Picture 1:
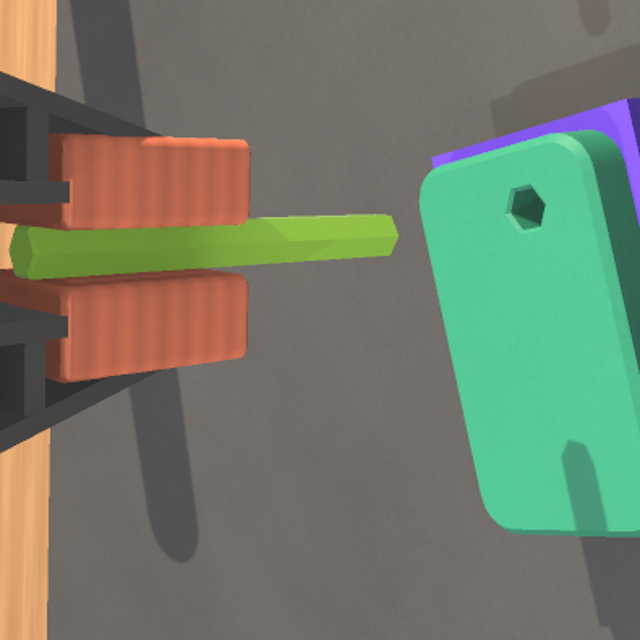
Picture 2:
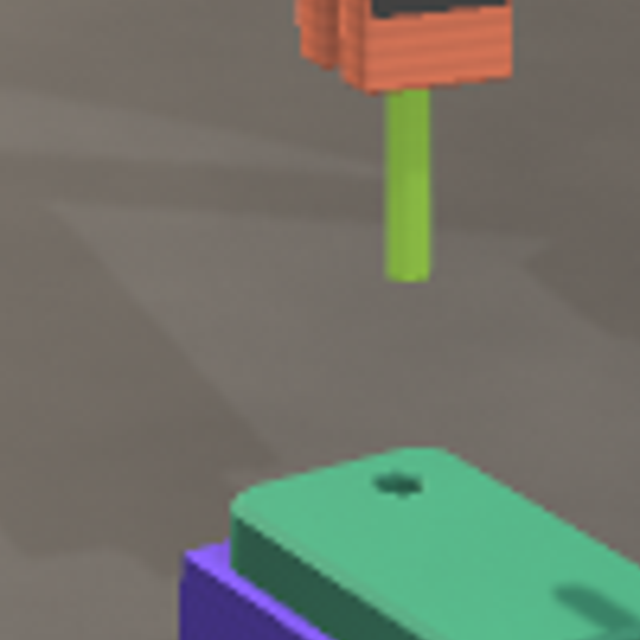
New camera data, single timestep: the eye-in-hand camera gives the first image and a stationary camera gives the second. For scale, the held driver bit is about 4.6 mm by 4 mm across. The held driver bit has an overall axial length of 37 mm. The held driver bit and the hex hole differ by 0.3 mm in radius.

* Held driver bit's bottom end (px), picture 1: (384, 234)
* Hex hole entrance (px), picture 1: (525, 209)
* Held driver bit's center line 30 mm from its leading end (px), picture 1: (107, 247)
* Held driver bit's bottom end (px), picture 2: (409, 277)
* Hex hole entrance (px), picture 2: (399, 483)
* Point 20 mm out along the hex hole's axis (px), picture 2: (410, 300)
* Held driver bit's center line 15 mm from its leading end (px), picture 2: (409, 131)
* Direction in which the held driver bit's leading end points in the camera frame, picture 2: [0.02, 0.94, 0.34]
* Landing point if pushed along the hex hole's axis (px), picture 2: (398, 482)
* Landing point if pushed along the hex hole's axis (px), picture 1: (524, 208)
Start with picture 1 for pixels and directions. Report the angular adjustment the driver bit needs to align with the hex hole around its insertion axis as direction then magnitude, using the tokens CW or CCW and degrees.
CCW 13
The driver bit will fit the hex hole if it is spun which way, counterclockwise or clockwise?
counterclockwise
